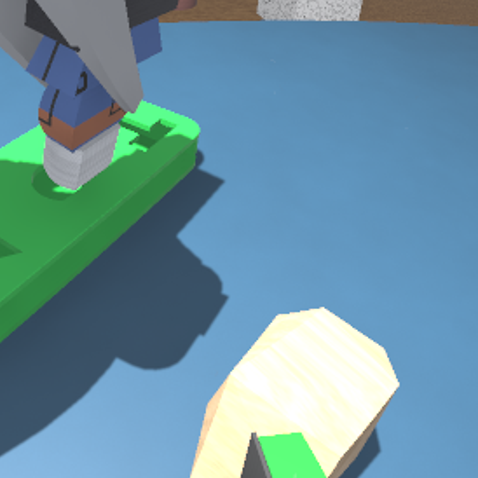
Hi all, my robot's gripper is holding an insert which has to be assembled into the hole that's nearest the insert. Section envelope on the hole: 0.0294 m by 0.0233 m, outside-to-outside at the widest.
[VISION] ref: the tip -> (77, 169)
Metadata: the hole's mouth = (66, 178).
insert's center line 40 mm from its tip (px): (94, 82)
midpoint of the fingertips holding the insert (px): (100, 99)
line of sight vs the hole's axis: 53°
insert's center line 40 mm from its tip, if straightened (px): (76, 78)
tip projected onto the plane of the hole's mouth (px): (77, 191)
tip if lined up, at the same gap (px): (65, 156)

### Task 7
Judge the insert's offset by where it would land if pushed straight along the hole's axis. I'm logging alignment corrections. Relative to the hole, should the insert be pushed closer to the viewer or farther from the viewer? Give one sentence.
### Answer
It should be pushed farther from the viewer.

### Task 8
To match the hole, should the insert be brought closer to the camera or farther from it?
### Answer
Farther

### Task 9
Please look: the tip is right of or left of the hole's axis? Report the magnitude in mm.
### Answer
right, 4.7 mm

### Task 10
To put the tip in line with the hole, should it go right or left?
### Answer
left

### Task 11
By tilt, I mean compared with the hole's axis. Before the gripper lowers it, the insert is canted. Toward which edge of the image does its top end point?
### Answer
Right

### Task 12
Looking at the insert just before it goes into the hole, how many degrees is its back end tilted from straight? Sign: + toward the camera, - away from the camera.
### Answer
+4°

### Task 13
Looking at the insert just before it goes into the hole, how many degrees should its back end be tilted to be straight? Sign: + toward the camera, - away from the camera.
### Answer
-4°
